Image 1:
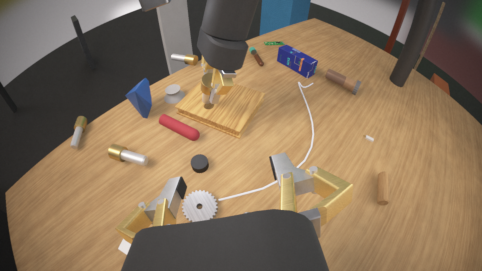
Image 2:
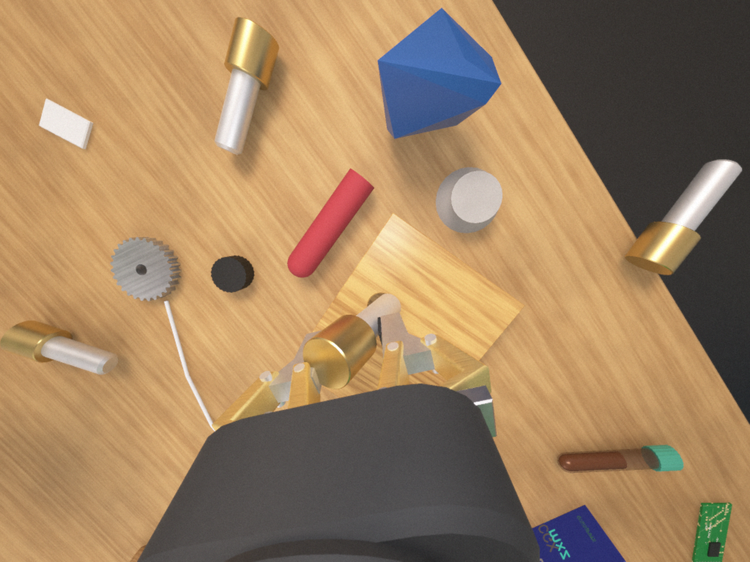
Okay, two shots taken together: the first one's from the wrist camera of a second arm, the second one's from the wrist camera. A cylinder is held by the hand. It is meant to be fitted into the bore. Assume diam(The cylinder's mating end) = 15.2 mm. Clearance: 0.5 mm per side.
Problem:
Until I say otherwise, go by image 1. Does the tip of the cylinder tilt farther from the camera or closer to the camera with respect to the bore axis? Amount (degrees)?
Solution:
farther, 25°

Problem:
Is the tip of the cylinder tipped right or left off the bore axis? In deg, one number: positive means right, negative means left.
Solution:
-7

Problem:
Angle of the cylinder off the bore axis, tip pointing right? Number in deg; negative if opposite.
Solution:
-7

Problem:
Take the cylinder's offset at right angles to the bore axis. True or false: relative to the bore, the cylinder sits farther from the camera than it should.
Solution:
True

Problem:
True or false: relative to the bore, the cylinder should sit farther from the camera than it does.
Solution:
False

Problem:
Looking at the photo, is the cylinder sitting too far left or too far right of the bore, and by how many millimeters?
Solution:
Too far left, 3 mm
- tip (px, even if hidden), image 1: (206, 100)
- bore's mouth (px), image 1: (208, 105)
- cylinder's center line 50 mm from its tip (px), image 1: (209, 85)
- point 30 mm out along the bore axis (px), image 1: (207, 91)
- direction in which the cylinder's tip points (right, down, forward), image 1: [-0.22, 0.27, 0.94]
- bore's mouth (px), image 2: (380, 306)
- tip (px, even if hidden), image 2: (390, 304)
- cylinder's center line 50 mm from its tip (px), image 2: (345, 345)
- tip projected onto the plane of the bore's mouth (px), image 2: (390, 301)
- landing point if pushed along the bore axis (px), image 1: (206, 103)
